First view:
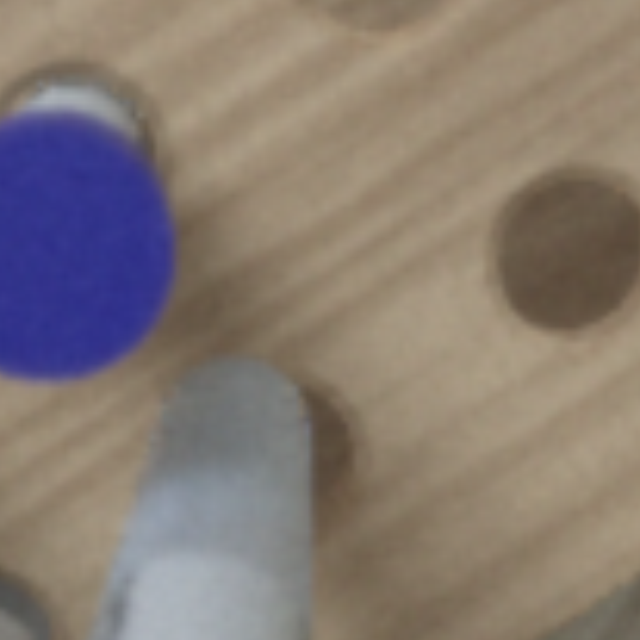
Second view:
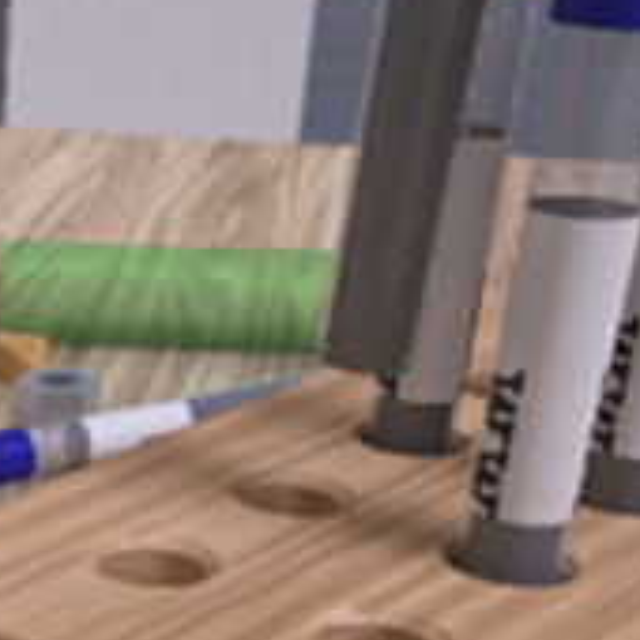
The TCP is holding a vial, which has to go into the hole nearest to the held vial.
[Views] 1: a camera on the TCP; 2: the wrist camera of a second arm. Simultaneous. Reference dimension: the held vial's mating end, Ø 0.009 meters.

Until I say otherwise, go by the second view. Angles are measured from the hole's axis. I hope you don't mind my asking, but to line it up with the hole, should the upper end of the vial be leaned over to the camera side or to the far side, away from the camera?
Camera side
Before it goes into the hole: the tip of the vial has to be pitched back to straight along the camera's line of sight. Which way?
Away from the lens
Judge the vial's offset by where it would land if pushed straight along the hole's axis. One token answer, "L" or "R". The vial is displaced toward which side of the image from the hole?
R
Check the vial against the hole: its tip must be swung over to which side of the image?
Right
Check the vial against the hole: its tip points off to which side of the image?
Left
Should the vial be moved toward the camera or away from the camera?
away from the camera
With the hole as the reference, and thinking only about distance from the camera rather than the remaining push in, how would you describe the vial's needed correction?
Further from the camera
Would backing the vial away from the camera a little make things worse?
No
